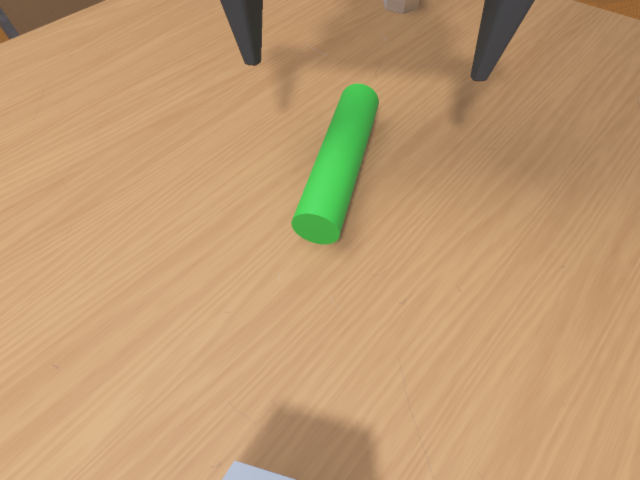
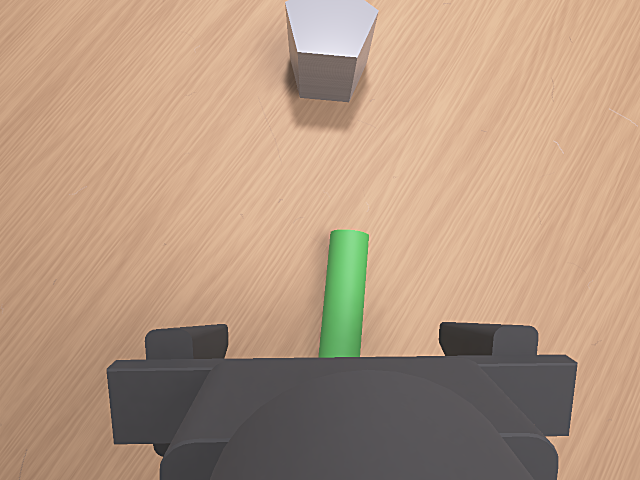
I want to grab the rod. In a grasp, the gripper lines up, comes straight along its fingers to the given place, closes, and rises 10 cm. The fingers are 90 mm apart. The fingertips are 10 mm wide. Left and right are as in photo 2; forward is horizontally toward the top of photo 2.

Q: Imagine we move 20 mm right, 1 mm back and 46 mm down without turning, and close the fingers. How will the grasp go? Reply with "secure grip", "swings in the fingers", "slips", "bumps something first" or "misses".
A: secure grip
